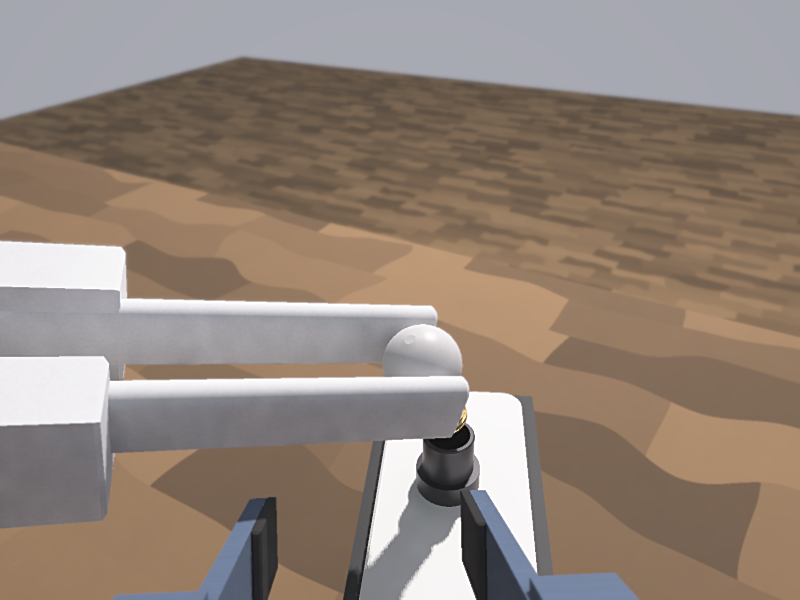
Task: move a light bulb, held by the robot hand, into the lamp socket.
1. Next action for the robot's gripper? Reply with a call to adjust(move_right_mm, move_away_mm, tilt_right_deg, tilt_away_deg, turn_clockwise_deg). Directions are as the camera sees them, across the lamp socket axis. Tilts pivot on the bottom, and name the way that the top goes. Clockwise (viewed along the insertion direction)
adjust(0.1, 0.0, 16, 14, 0)
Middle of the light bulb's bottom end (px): (448, 417)
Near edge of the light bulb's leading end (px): (449, 434)
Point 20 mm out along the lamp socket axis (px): (449, 380)
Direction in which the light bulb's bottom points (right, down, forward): [0.32, 0.68, 0.66]
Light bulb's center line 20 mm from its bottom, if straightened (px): (449, 362)
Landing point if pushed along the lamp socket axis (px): (448, 434)
